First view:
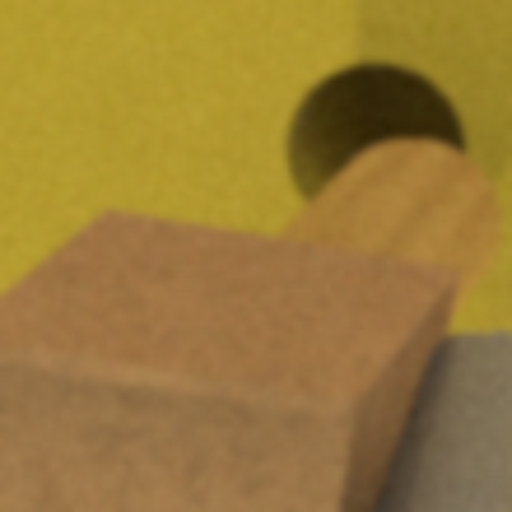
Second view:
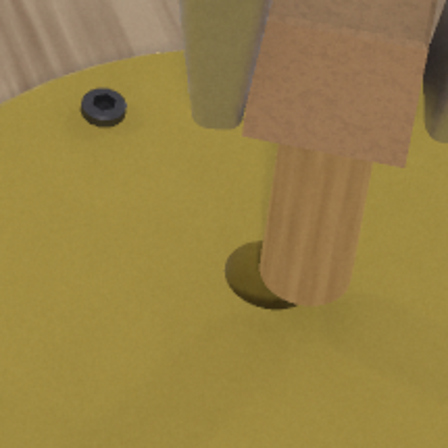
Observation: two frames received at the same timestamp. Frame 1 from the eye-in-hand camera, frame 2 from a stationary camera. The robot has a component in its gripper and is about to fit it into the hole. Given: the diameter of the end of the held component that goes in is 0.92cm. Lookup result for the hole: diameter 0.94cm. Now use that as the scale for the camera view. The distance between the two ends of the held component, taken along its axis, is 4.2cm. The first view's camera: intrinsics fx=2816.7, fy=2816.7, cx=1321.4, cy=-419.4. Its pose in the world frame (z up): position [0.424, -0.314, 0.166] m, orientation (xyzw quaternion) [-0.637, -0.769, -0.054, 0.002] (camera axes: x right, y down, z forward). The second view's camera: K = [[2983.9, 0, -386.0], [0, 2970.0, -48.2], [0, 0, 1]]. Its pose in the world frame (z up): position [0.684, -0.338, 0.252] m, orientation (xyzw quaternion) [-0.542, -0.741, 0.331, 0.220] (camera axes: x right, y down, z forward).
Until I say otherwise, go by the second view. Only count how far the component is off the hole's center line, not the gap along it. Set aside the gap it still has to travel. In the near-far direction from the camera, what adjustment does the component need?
Move it farther from the camera.

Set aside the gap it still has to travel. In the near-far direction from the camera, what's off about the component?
It's too near the camera.

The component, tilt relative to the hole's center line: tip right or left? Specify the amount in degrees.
Right, 1°

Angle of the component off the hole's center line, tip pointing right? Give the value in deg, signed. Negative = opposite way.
1

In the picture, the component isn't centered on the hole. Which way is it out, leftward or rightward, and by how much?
Rightward, 3 mm

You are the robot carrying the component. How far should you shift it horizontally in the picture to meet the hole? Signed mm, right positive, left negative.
-3 mm

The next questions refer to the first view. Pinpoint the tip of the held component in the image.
[412, 224]

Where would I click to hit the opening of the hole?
[375, 148]

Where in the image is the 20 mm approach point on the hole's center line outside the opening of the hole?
[263, 269]

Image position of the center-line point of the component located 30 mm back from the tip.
[222, 446]

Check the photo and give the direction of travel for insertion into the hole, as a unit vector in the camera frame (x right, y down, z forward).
[-0.07, -0.08, 0.99]

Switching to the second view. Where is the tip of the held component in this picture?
[305, 271]

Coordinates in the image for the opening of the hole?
[270, 274]

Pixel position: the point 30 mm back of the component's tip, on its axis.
[340, 64]

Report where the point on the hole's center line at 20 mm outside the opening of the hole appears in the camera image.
[294, 142]

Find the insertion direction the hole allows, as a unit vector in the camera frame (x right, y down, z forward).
[0.03, 0.73, 0.68]

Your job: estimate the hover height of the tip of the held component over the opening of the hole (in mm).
4 mm

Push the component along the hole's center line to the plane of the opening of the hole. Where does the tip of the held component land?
[300, 298]

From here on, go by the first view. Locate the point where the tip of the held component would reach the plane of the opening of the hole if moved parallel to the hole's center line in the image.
[432, 200]

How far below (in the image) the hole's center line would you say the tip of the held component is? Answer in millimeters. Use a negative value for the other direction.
3

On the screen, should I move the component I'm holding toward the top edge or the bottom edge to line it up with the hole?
top
